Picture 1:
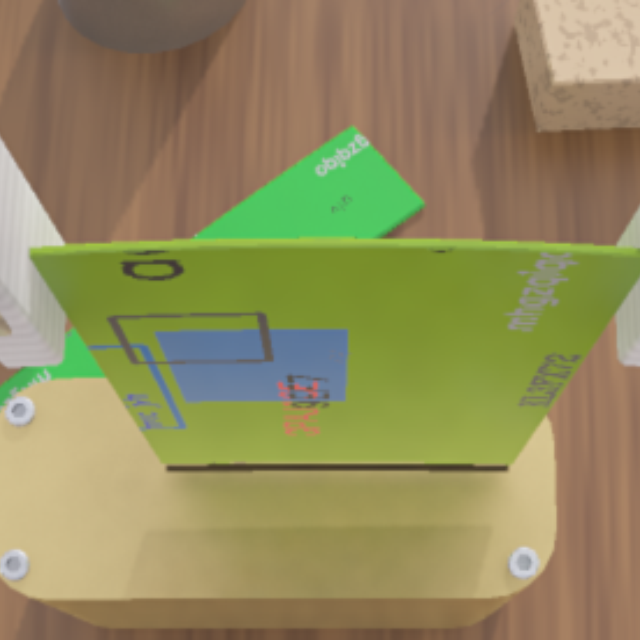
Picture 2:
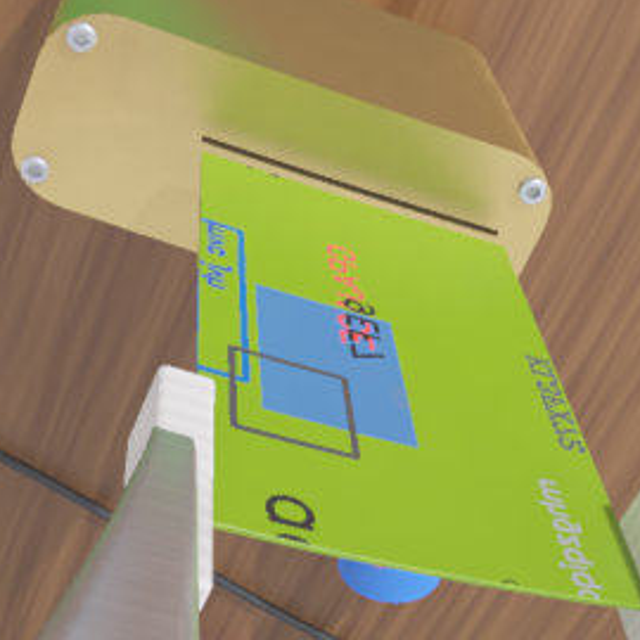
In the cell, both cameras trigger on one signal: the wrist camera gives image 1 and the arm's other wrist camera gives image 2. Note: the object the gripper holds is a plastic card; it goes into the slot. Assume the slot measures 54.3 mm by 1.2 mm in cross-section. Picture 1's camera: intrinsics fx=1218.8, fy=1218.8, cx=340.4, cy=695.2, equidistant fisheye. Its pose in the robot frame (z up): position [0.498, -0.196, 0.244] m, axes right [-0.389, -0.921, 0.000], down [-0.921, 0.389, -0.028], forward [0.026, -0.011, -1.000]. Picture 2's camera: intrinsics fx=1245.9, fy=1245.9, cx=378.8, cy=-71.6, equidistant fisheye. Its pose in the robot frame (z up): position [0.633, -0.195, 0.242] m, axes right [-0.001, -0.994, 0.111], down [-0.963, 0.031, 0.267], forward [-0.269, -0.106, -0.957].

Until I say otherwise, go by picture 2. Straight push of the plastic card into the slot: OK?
Yes. It's lined up and straight, so push it straight in.
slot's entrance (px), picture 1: (337, 467)
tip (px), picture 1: (337, 460)
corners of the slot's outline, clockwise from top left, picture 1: (172, 464), (502, 464), (502, 472), (172, 472)
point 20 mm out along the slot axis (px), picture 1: (337, 437)
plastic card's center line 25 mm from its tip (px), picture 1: (338, 419)
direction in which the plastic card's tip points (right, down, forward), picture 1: [-0.01, 0.03, 1.00]
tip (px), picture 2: (357, 202)
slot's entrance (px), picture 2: (354, 188)
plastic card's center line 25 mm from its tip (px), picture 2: (374, 282)
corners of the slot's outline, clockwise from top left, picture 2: (209, 137), (493, 229), (490, 235), (206, 143)
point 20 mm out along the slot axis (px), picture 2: (366, 248)
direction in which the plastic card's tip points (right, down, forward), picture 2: [-0.12, -0.27, 0.96]
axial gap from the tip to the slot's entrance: 5 mm
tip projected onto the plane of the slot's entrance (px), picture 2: (354, 188)
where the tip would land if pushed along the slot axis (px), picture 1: (337, 467)

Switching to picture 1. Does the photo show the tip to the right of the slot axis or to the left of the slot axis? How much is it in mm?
0 mm
